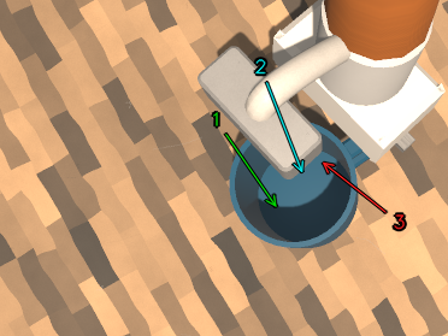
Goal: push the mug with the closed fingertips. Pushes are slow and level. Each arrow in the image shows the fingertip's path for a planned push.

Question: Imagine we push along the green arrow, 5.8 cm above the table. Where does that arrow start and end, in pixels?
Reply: From (225, 134) to (275, 205)

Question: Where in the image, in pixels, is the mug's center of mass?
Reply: (308, 186)

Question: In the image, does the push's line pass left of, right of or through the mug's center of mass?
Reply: Left of it

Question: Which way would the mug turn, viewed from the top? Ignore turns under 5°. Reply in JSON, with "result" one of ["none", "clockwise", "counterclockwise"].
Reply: {"result": "counterclockwise"}
